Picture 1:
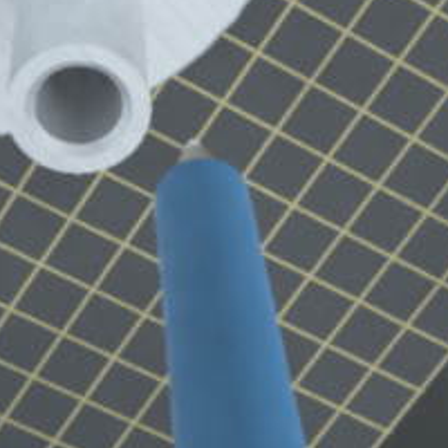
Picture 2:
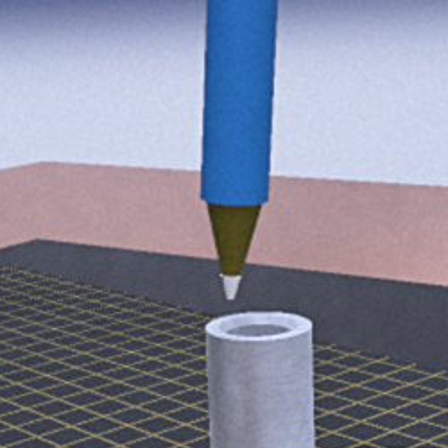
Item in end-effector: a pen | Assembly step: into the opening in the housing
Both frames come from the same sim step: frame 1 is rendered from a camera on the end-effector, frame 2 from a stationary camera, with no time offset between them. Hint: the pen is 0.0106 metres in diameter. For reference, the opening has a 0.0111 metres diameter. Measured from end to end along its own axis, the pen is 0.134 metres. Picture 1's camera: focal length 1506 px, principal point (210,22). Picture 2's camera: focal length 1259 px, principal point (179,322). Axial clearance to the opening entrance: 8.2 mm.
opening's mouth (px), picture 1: (78,109)
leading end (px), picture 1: (193,143)
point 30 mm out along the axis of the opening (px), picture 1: (76,238)
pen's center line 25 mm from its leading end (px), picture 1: (207,239)
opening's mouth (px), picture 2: (258,325)
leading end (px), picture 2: (230,298)
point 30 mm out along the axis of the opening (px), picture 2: (252,149)
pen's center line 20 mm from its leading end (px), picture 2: (235,173)
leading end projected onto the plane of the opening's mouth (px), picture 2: (232,348)
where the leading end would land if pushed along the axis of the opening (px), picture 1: (188,112)

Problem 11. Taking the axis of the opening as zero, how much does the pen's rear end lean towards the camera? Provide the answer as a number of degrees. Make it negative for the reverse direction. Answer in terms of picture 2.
1

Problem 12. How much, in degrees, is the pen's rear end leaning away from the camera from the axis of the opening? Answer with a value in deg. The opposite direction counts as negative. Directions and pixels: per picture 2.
-1

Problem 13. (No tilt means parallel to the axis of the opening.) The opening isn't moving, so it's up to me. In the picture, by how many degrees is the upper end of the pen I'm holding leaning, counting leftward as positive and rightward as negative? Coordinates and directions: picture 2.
-4°

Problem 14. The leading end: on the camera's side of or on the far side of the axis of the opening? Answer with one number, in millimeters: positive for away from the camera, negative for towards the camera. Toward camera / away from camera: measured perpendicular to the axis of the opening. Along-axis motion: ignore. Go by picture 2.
-13.1

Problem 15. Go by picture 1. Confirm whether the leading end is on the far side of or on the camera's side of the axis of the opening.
far side
